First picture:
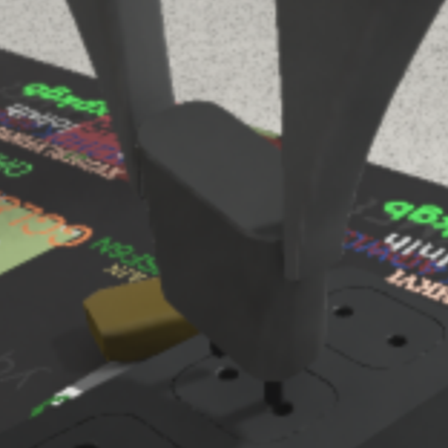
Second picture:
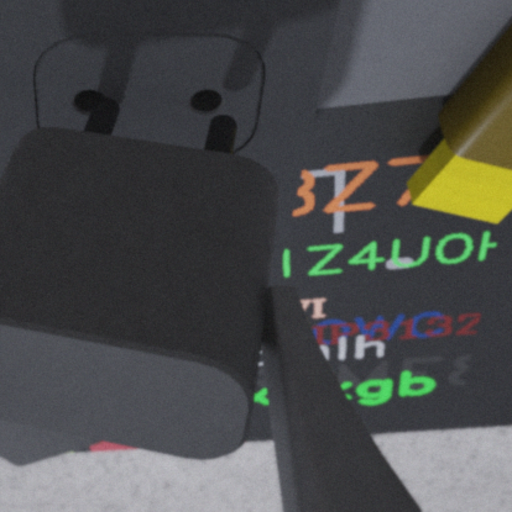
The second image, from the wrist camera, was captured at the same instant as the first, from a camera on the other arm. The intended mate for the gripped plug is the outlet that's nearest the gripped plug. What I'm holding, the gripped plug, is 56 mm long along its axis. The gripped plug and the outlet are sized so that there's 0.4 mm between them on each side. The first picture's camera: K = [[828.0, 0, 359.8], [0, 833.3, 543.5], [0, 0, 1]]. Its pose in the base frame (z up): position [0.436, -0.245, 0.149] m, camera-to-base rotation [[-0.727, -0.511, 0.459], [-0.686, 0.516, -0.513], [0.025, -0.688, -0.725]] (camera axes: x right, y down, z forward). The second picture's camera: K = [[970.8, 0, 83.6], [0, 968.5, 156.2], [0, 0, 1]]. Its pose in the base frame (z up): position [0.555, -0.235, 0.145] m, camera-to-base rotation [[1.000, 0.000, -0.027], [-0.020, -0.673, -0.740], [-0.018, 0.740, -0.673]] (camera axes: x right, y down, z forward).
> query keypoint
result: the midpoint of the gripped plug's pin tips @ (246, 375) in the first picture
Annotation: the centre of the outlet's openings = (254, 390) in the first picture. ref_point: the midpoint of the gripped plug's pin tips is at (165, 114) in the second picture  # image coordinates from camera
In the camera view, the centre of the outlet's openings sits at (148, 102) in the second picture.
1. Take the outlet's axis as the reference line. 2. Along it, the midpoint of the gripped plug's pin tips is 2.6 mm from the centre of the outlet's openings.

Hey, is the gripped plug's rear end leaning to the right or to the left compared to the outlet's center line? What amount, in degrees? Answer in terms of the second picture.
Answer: 12 deg left
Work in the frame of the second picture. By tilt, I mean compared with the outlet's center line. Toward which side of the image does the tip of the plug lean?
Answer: Right
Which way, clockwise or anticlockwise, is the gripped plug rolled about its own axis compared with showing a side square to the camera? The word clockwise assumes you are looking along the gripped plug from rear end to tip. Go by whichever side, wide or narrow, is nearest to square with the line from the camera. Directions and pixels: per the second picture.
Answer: anticlockwise
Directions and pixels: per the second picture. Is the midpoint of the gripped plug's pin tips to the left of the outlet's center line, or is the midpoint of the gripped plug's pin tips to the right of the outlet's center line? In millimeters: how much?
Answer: 2.7 mm right
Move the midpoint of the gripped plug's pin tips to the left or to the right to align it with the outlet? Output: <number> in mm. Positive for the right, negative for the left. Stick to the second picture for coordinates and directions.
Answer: -2.7
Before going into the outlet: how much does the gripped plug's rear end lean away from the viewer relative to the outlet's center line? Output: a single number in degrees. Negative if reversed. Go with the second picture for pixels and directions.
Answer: -10
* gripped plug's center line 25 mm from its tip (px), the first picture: (241, 296)
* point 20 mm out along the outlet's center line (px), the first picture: (247, 314)
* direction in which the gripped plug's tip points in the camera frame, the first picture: [-0.07, 0.48, 0.87]
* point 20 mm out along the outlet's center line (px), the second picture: (151, 196)
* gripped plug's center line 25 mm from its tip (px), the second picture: (135, 217)
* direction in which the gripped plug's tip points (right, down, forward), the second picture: [0.23, -0.61, 0.76]
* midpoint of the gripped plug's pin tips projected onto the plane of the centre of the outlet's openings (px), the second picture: (164, 103)
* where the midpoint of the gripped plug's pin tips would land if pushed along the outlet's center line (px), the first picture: (247, 384)
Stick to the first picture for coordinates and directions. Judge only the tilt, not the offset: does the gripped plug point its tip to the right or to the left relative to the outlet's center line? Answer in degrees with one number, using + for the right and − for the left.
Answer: -1
